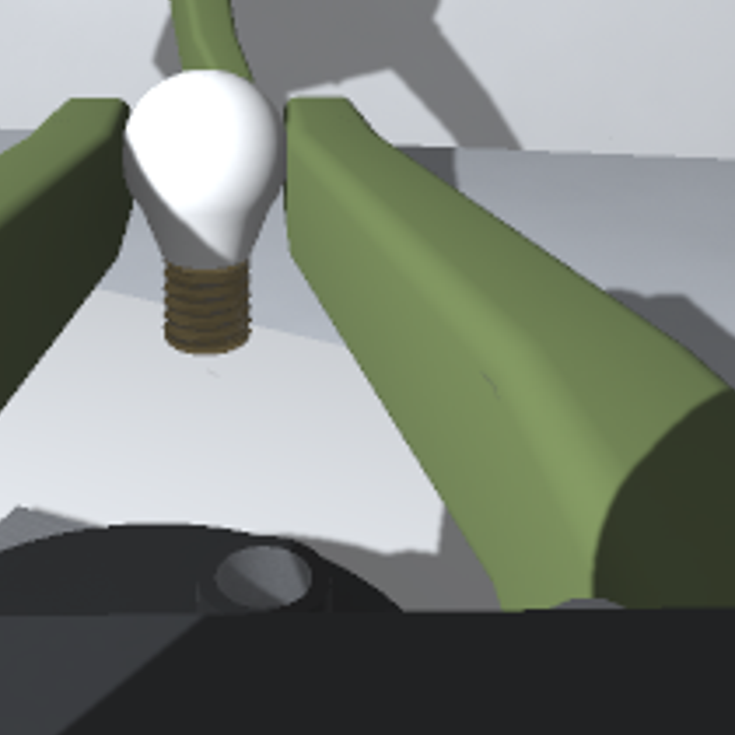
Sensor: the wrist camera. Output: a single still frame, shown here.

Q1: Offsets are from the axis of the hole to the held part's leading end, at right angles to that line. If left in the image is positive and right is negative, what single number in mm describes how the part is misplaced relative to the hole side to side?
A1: +7.5 mm
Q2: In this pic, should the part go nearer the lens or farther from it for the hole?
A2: Nearer
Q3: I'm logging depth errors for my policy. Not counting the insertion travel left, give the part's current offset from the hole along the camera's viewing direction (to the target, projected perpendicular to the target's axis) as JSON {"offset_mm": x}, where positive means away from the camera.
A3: {"offset_mm": 2.3}
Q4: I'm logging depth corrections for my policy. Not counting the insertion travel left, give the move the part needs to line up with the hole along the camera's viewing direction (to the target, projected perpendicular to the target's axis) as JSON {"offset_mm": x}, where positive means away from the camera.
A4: {"offset_mm": -2.3}
